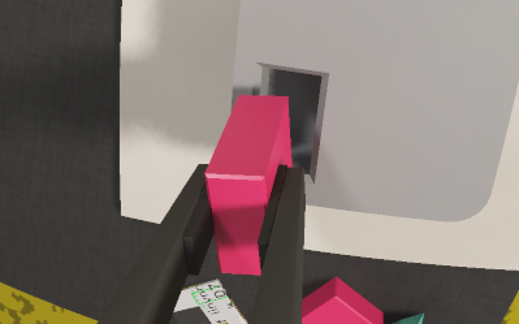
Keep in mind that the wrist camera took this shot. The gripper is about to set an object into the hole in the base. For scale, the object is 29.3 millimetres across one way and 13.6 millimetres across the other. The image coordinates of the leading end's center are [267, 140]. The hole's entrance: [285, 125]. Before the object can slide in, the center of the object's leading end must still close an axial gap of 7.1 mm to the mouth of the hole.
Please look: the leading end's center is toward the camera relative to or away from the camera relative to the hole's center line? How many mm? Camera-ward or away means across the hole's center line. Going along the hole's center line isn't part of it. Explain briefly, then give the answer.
Leading end at [267, 140], hole at [285, 125]
Gap along the axis ≈ 7.1 mm
Pushed straight in, it lands at [270, 129]
Its miss has a component of 8.3 px away from the camera
Scale that way ≈ 3.01 px/mm
Offset = 8.3 / 3.01 = 2.8 mm
=> Away, 2.8 mm
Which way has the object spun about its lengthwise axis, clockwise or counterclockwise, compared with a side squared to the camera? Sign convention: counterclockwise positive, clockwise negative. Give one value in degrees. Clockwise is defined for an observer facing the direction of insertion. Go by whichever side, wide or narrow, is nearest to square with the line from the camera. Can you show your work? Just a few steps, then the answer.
Across its leading end, its midline runs from [246, 140] to [288, 141]
Square to the camera, that would run from [246, 134] to [287, 147]
So it's rolled about 19° counterclockwise
=> 19
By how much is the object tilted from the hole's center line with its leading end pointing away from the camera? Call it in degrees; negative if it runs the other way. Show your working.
Leading end at [267, 140]
30 mm back along its center line: [248, 201]
If it were straight, that would be at [249, 196]
The difference has a component of 4.7 px away from the camera
At about 3.34 px/mm, that's 4.7 / 3.34 = 1.4 mm
Its rear end leans asin(1.4 / 30) = 3° that way, so its leading end points toward the camera
=> -3
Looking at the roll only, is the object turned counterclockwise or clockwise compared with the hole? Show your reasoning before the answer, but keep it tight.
Across its leading end, its midline runs from [246, 140] to [288, 141]
Matched to the hole, that would run from [246, 137] to [288, 144]
So it's rolled about 8° counterclockwise
=> Counterclockwise
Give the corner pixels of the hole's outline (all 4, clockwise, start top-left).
[261, 69], [321, 78], [308, 178], [252, 169]
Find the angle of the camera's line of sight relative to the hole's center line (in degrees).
27°
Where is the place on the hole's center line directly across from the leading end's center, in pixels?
[282, 136]
